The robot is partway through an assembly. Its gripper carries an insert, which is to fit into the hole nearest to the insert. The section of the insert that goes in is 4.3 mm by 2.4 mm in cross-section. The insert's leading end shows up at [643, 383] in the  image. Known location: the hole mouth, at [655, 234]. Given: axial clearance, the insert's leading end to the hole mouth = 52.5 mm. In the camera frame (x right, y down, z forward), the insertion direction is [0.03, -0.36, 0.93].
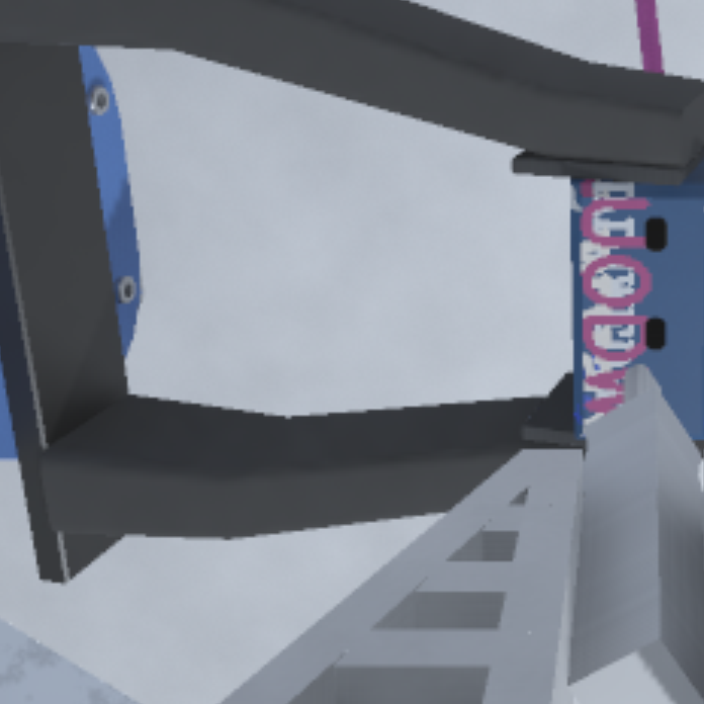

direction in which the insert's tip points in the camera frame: [0.00, -0.35, 0.94]
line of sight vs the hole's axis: 18 degrees
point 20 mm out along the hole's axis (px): [652, 285]
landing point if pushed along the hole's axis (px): [654, 221]
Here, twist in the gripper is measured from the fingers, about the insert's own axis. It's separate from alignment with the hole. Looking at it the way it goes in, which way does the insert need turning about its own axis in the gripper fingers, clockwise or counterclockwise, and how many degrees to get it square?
31° clockwise
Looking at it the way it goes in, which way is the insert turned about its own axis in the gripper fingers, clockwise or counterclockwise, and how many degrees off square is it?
31° counterclockwise
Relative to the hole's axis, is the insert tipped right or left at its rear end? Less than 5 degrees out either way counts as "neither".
neither
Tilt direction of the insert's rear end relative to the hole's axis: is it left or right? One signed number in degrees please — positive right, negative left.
2
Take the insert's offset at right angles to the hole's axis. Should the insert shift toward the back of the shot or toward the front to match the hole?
Toward the back
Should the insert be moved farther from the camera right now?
Yes
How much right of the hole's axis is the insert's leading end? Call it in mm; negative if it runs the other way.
-0.3
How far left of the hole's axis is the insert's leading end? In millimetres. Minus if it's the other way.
0.3
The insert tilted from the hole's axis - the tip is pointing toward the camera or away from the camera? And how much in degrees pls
1 degree away
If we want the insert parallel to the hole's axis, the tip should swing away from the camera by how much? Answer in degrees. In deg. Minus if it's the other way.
-1
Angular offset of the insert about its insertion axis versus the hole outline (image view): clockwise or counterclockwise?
counterclockwise
